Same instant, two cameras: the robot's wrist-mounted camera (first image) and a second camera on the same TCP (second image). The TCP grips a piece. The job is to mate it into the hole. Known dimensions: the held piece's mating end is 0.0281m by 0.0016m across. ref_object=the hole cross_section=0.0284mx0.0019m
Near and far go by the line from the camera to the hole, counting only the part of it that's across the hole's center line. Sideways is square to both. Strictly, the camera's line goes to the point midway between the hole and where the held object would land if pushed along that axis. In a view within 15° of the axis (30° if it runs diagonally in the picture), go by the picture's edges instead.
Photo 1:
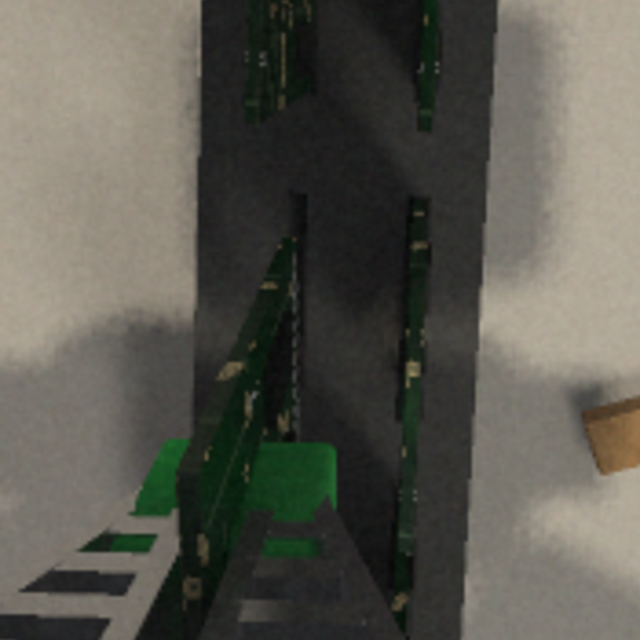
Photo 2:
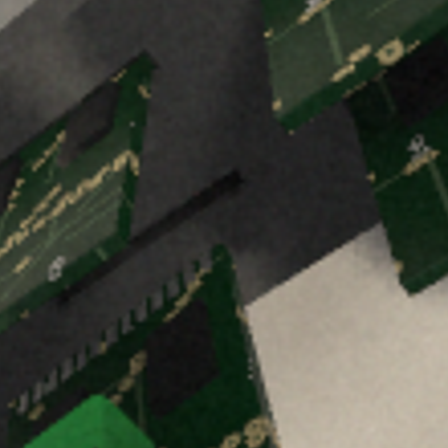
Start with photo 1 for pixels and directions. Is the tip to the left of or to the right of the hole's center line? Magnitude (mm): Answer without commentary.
2 mm right

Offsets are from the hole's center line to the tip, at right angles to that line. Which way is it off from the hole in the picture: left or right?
Right

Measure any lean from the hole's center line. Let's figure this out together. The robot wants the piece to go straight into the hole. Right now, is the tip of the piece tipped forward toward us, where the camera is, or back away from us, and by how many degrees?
Forward toward us, 6 degrees.

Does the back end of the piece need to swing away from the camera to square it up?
No

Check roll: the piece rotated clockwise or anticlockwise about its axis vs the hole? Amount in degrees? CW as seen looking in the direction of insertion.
2 degrees anticlockwise
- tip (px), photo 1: [291, 349]
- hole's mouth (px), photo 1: [296, 292]
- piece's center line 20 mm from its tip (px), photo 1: [262, 439]
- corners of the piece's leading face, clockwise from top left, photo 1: [282, 236], [296, 236], [300, 455], [287, 455]
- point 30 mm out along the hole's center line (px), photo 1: [262, 368]
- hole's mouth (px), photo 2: [142, 243]
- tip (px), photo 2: [116, 330]
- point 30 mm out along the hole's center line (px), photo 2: [125, 384]
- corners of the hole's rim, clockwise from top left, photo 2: [48, 298], [234, 170], [244, 183], [58, 309]
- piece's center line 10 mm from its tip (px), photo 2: [117, 380]
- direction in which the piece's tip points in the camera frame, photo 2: [0.01, -0.51, 0.86]
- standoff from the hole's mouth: 23 mm
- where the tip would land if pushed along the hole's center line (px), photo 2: [130, 228]
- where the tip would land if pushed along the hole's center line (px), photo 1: [313, 293]
